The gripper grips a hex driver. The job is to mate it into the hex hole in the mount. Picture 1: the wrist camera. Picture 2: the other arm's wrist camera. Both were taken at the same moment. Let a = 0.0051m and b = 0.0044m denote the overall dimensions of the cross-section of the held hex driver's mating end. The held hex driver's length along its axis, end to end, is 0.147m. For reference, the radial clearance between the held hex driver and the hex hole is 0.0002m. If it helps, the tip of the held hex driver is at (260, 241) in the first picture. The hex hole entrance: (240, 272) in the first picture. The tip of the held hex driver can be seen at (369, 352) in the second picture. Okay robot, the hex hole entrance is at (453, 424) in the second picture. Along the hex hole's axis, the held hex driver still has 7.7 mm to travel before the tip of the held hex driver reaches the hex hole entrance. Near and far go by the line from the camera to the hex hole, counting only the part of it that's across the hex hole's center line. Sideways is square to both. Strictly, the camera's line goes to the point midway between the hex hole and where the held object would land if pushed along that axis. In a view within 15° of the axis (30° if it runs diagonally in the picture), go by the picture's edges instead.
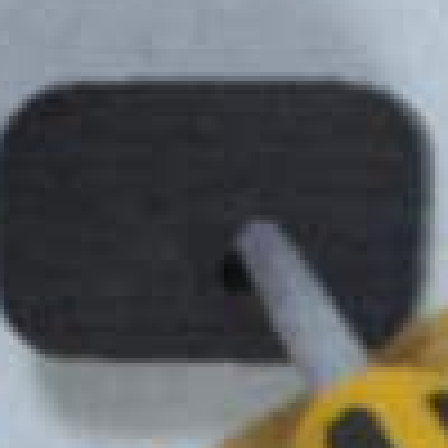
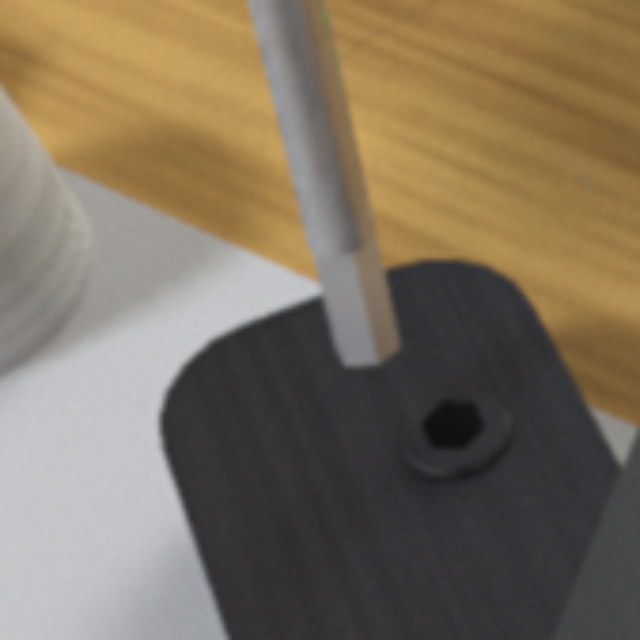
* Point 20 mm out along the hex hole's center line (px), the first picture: (200, 290)
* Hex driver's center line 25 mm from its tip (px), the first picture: (289, 290)
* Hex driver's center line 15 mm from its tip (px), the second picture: (328, 178)
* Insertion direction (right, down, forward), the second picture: [0.05, 0.61, 0.79]
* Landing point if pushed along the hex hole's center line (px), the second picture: (390, 412)
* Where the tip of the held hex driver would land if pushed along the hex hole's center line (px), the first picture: (273, 236)
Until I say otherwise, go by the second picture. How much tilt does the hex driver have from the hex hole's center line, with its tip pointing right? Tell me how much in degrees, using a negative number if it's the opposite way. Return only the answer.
-5
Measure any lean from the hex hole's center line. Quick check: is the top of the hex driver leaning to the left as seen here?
No.
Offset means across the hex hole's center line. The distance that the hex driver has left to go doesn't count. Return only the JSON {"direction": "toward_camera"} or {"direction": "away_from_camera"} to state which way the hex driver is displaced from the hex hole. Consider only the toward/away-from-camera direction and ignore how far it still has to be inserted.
{"direction": "away_from_camera"}
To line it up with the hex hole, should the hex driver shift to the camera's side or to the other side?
the camera's side
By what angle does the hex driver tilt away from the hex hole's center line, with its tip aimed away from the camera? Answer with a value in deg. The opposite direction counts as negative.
-17
